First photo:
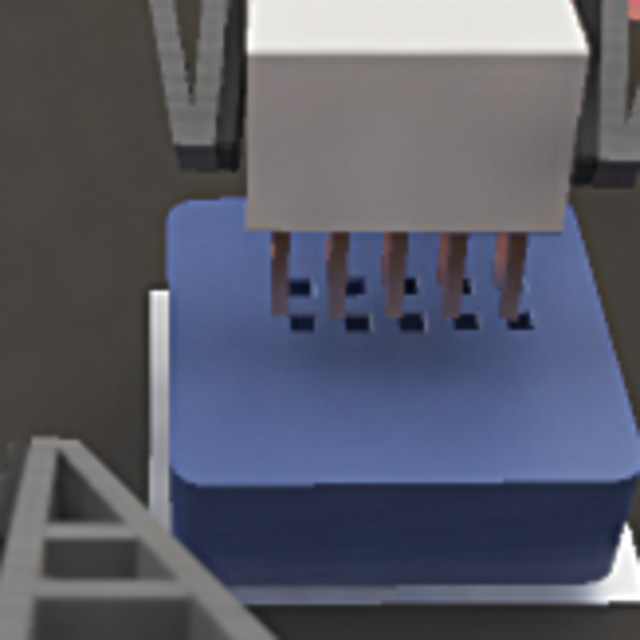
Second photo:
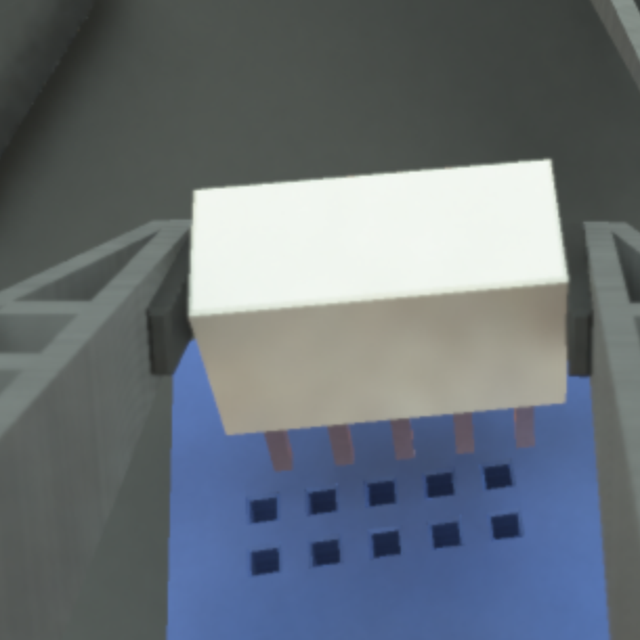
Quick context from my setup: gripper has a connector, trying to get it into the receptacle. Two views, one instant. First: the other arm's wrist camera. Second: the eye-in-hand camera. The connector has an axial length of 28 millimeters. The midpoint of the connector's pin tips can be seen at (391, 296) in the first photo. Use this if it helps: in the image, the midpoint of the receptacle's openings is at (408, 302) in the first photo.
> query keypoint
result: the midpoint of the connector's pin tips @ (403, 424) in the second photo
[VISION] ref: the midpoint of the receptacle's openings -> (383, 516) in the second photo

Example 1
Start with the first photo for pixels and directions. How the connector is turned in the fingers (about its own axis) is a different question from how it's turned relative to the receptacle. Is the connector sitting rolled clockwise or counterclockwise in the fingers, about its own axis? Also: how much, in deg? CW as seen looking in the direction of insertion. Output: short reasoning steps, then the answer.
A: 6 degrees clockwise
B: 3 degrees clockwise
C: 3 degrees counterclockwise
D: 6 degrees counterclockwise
Across its leading end, its midline runs from (270, 295) to (512, 297)
Square in the fingers, that would run from (270, 288) to (513, 304)
So it's rolled about 6° counterclockwise
=> D

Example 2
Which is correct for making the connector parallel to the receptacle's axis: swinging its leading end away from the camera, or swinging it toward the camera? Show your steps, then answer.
If it were straight, the connector would be seen about 48° from end-on
It's seen about 55° from end-on
Its back end leans 55 - 48 = 7° away from the camera, so its leading end points toward the camera
=> away

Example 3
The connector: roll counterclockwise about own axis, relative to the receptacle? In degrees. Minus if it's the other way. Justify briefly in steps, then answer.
Across its leading end, its midline runs from (270, 295) to (512, 297)
Matched to the receptacle, that would run from (270, 298) to (511, 294)
So it's rolled about 3° clockwise
=> -3

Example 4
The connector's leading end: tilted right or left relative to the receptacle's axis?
right

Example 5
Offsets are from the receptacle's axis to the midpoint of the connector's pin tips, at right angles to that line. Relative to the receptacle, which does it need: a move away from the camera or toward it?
away

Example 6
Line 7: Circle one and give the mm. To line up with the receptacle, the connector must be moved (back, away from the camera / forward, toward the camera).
Back, away from the camera, 5.6 mm
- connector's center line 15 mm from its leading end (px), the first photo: (402, 152)
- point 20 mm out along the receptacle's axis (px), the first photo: (429, 131)
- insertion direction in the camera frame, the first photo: [0.03, 0.72, 0.69]
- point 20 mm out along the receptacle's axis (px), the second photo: (358, 369)
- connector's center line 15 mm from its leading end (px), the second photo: (389, 328)
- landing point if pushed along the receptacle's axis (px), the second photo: (408, 461)
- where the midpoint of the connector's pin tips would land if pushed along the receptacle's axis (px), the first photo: (386, 340)

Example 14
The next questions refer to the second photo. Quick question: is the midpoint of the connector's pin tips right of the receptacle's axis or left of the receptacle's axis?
right

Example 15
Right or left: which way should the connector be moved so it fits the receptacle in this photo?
left
